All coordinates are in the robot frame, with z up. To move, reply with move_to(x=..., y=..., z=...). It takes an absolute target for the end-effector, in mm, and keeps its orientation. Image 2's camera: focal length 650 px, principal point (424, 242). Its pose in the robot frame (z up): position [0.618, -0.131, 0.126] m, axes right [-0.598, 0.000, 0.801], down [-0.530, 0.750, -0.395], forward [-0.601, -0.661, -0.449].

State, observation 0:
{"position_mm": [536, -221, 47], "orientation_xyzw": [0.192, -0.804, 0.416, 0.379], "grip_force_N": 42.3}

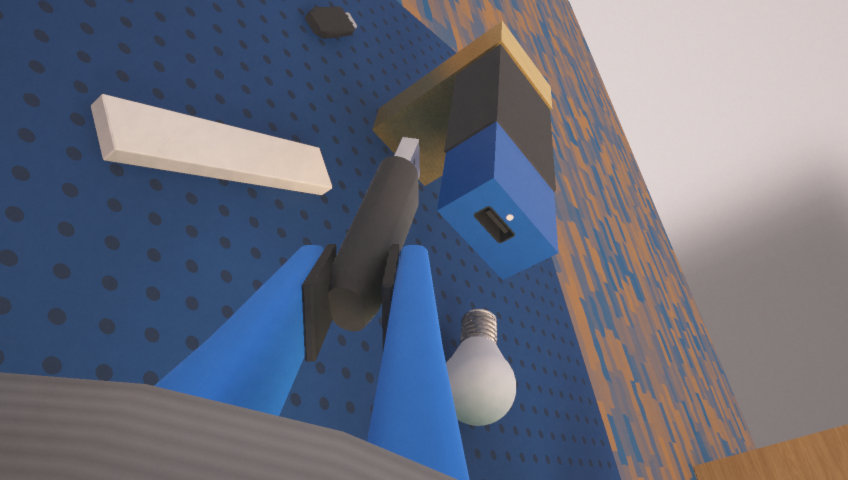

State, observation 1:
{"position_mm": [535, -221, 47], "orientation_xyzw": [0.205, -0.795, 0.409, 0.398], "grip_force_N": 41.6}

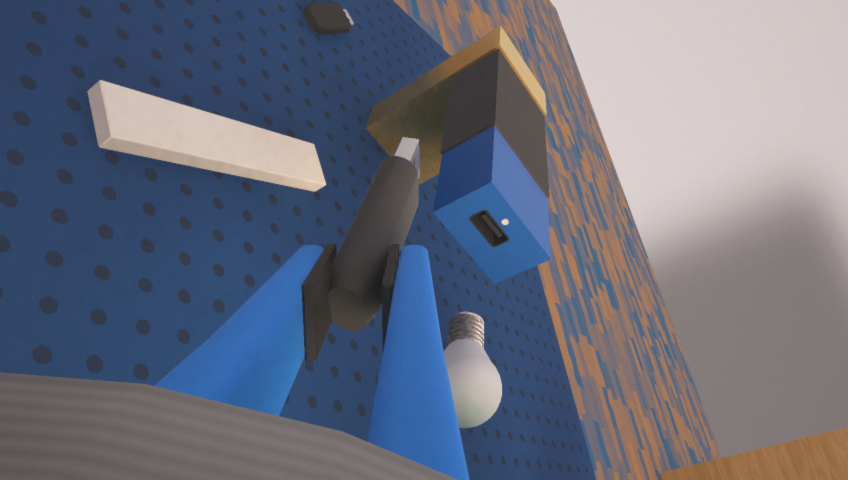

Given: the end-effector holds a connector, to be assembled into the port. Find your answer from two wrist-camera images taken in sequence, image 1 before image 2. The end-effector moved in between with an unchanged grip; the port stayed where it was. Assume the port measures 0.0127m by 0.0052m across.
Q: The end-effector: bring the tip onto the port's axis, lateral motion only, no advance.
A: move_to(x=500, y=-215, z=48)
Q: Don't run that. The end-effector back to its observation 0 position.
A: move_to(x=536, y=-221, z=47)
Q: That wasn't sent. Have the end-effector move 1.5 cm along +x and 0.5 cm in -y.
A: move_to(x=550, y=-226, z=47)
